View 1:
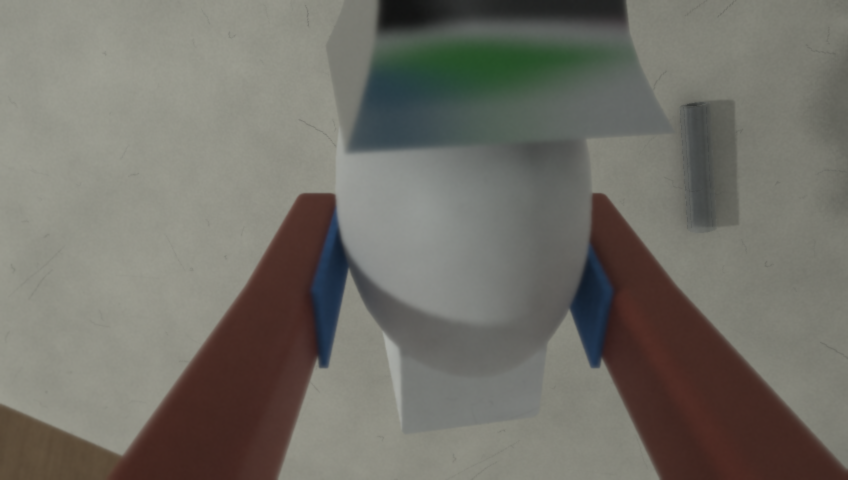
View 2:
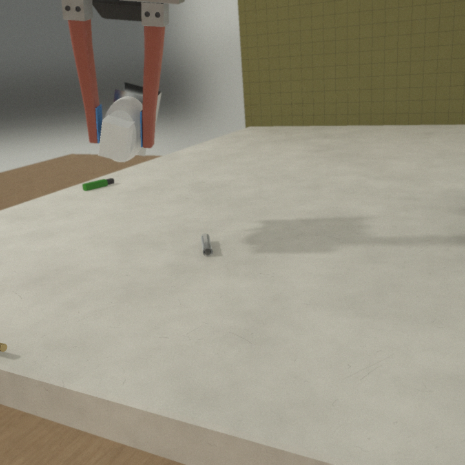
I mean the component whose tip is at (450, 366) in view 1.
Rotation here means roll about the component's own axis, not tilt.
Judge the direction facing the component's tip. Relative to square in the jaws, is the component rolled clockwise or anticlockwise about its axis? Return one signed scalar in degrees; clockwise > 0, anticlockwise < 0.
10.1
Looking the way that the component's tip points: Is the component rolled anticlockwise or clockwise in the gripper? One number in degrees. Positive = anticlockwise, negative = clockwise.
10.1
